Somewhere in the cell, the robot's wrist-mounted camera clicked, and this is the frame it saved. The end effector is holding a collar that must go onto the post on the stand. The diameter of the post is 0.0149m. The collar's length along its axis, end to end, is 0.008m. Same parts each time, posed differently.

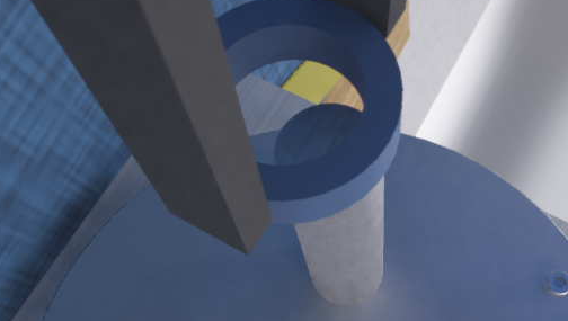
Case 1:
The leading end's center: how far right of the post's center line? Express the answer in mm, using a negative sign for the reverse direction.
-4.1

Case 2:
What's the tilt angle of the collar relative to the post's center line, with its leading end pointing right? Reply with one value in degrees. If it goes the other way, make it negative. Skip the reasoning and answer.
0

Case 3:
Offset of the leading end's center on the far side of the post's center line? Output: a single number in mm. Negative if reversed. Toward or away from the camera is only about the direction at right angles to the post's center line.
3.0

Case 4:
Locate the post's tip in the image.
(328,151)

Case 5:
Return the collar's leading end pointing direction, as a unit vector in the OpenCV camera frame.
[0.04, 0.32, 0.95]

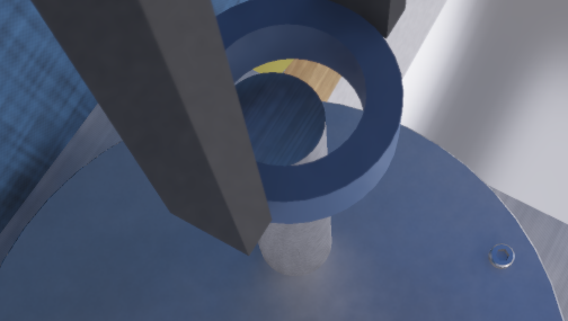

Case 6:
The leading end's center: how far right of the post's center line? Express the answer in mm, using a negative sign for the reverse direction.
2.5

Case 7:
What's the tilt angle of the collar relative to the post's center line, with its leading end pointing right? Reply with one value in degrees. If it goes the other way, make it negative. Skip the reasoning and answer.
0

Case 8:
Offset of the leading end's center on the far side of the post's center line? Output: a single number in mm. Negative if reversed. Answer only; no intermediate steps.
-3.0

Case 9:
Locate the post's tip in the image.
(271,119)

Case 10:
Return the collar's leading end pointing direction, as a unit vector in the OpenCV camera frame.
[0.00, 0.31, 0.95]

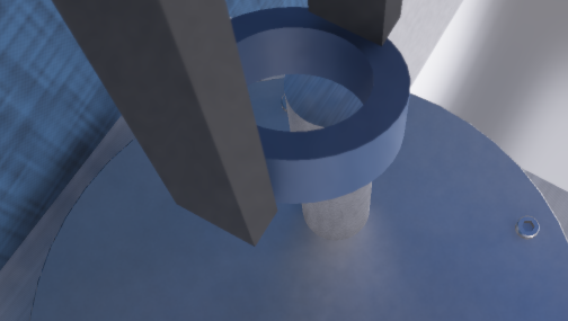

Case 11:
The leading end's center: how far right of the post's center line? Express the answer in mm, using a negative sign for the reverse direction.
-5.6

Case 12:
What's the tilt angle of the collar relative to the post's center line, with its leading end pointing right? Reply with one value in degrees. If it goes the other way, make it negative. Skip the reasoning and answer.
-4

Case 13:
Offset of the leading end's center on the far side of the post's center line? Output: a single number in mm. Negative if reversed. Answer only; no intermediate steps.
-12.6

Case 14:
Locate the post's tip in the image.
(332,84)

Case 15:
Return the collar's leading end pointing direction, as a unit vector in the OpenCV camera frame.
[-0.04, 0.60, 0.80]
